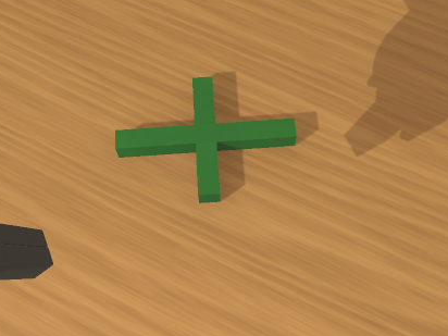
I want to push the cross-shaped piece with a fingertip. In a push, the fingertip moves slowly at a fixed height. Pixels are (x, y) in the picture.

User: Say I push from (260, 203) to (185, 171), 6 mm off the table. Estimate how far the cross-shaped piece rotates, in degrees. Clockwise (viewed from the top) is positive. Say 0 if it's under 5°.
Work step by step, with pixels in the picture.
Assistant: In the picture, it goes mostly left.
The center of mass is at (206, 138).
The push's line passes below the center of mass.
Pushing left, below the center of mass, turns it clockwise.
Answer: 36
